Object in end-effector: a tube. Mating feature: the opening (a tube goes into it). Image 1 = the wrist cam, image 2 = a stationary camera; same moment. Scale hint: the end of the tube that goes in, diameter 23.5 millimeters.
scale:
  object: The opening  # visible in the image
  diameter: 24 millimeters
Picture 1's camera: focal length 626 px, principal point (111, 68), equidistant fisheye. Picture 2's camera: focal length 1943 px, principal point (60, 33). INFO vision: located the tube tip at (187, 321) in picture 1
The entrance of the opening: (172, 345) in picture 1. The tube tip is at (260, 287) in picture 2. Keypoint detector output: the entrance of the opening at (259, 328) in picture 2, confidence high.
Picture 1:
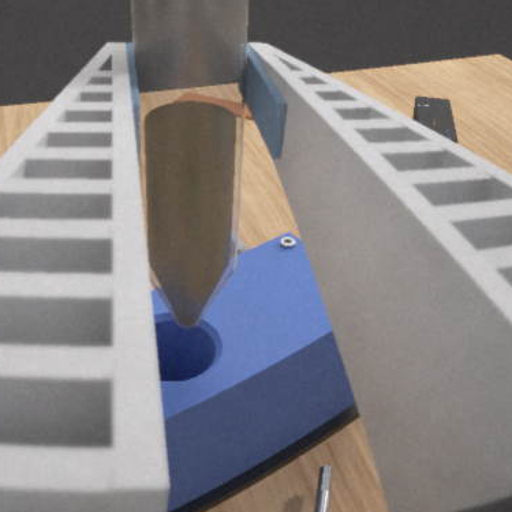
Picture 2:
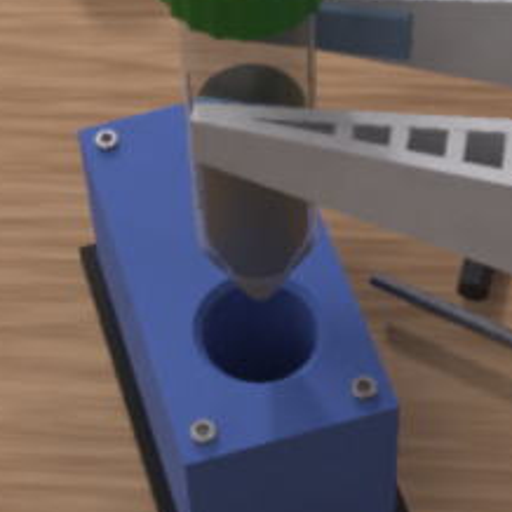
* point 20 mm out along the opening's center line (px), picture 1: (172, 291)
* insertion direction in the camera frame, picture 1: [0.05, 0.94, 0.35]
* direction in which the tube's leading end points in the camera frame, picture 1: [0.05, 0.94, 0.35]
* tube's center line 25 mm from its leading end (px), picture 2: (256, 216)
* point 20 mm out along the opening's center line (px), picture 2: (256, 274)
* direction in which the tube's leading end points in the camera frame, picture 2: [0.11, 0.65, 0.75]
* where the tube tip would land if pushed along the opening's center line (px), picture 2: (261, 311)
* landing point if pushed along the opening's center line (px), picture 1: (186, 344)

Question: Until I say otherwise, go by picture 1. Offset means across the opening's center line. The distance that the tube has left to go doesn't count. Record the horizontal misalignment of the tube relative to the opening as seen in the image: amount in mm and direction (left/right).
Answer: 4 mm right

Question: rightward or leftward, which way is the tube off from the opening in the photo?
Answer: rightward
